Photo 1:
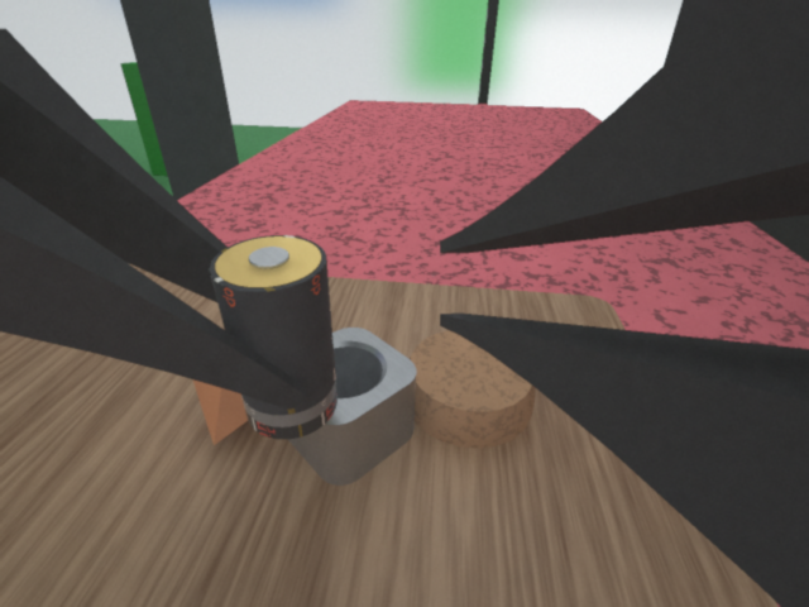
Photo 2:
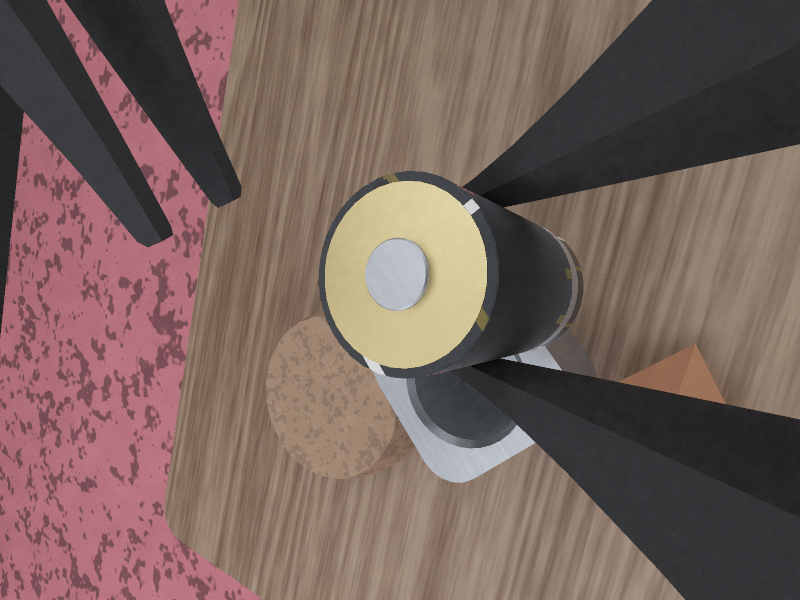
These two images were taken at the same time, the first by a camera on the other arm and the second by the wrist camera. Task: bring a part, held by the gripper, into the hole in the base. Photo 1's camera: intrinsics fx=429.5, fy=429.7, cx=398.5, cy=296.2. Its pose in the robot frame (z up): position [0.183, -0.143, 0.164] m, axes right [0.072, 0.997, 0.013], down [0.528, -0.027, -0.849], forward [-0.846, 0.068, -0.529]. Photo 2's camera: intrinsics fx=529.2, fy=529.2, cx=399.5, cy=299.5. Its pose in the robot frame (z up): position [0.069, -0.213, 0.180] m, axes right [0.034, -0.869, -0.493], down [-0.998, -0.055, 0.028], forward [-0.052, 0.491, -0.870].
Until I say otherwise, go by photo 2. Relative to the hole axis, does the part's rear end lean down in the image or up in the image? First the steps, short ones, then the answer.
Tip at (517, 287)
50 mm back along its center line: (430, 278)
If it were straight, that would be at (432, 290)
The difference has a component of 12.2 px up in the image
At about 5.62 px/mm, that's 12.2 / 5.62 = 2.2 mm
Its rear end leans asin(2.2 / 50) = 3° that way, so its tip points down in the image
Answer: up

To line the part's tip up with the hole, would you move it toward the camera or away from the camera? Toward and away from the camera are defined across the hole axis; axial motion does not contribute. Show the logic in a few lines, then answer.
Photo 2: tip at (517, 287), hole at (463, 383)
Photo 1: tip at (292, 403), hole at (344, 367)
Let g be the gap along the axis, d the offset away from photo 2's camera, and s the offset downward in photo 2
s ≈ -21.4 mm
In photo 2 it looks -22.7 mm out along the axis: 0.42 g + 0.89 d + 0.15 s = -22.7
In photo 1 it looks -11.3 mm out along the axis: 0.75 g + 0.16 d + 0.64 s = -11.3
Solving: g = 8.7 mm, d = -26.0 mm
Answer: away

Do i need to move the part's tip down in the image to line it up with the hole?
yes
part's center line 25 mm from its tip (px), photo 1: (284, 352)
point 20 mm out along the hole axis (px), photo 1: (341, 330)
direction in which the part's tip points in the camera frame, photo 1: [-0.03, 0.83, 0.56]
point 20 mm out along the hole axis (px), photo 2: (433, 396)
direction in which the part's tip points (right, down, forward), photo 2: [0.50, 0.01, 0.87]
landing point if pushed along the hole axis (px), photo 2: (527, 287)
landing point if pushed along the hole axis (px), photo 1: (295, 419)
